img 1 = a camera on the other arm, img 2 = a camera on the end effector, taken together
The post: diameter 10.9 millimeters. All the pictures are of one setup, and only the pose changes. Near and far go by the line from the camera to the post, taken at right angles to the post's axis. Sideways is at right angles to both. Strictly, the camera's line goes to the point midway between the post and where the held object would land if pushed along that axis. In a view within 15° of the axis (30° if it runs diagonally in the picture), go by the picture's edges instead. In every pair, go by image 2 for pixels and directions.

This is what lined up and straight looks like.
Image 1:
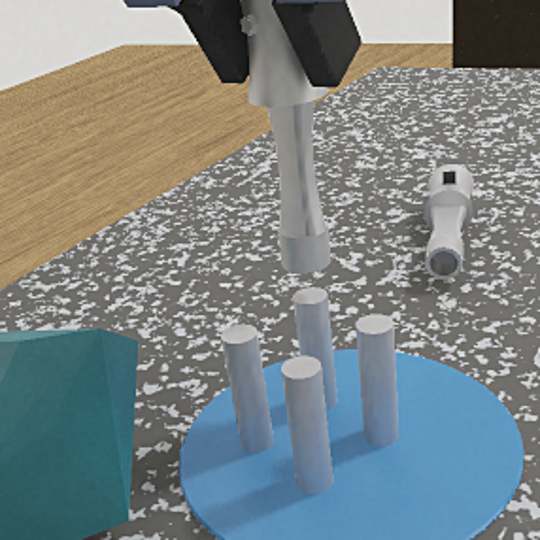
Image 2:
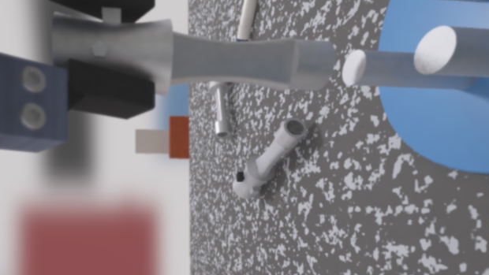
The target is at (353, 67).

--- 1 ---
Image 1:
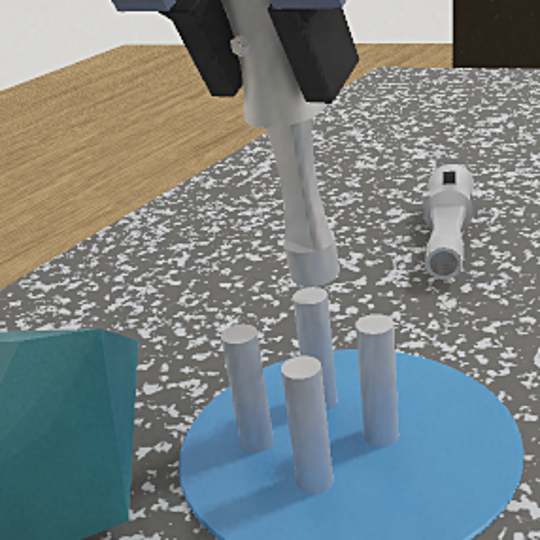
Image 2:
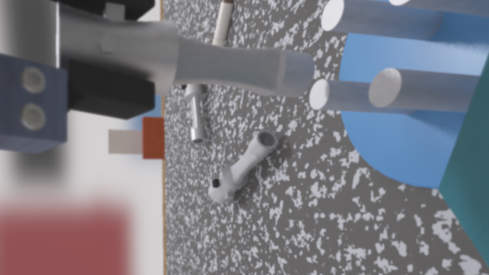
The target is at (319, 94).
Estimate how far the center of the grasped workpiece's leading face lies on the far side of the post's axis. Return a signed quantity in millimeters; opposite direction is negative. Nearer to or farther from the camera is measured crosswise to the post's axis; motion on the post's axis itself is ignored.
-1.2
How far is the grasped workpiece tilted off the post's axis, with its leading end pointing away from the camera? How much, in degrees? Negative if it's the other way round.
6
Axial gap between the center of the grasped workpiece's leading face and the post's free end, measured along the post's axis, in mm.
10.4 mm

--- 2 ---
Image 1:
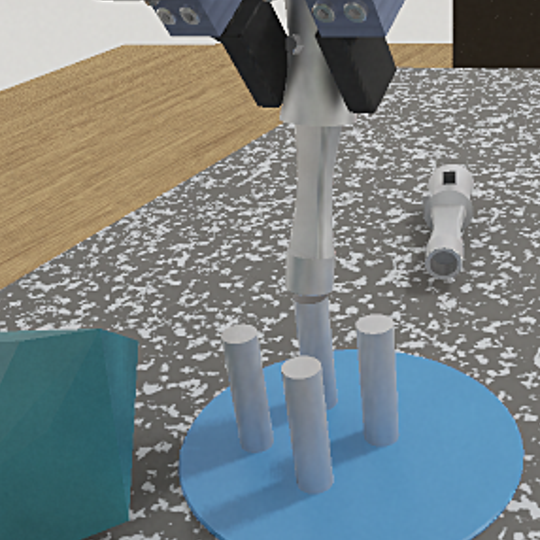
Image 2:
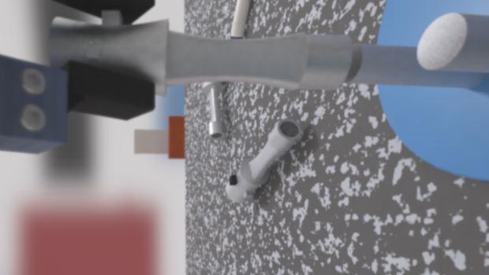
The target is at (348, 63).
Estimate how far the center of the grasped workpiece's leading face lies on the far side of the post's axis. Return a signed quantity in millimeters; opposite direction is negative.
0.0
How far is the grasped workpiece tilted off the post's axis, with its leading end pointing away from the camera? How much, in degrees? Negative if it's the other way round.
-11
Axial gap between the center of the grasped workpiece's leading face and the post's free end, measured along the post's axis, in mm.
2.9 mm

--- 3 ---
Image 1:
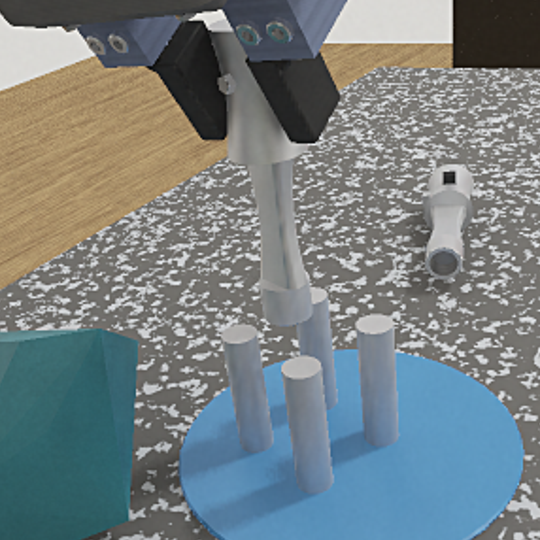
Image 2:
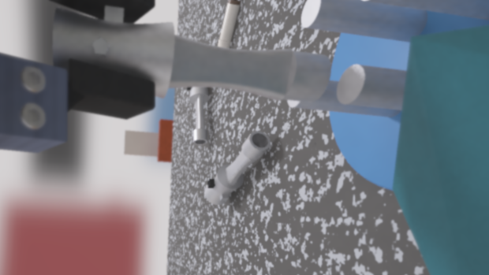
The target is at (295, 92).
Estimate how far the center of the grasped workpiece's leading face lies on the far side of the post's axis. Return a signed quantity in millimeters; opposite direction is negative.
-11.4
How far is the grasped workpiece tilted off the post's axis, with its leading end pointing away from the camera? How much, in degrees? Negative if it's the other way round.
0
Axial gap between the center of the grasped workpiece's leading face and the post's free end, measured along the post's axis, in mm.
0.2 mm

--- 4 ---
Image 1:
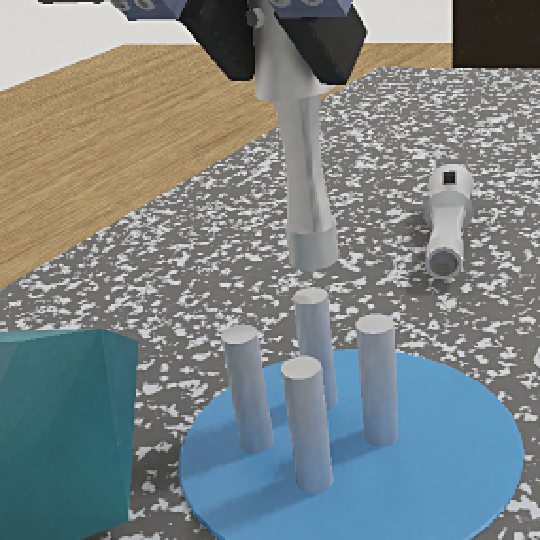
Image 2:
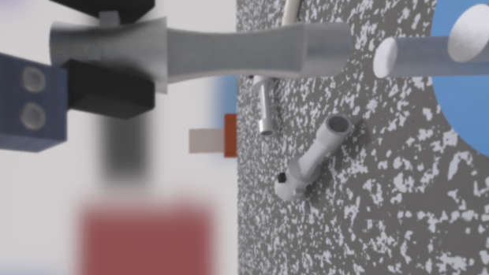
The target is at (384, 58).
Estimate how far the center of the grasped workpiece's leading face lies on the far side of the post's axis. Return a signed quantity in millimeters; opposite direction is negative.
1.3
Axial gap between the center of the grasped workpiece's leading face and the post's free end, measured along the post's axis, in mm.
13.0 mm

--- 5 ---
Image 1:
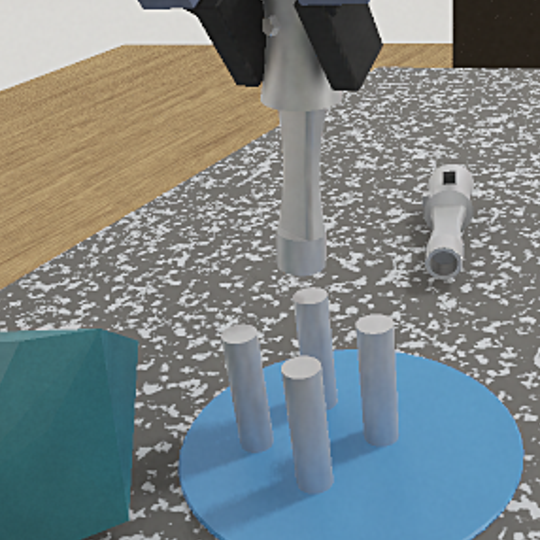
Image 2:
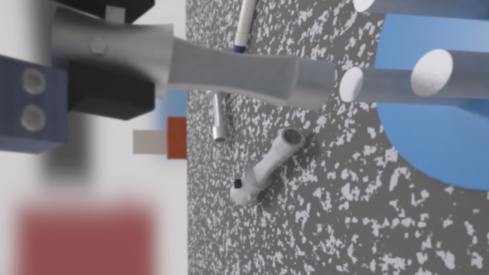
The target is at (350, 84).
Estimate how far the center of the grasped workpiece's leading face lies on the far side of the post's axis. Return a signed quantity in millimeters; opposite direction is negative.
-1.2
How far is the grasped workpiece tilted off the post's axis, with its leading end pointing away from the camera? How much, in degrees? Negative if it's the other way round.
-3
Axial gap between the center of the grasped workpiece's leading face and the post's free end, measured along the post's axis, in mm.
11.1 mm
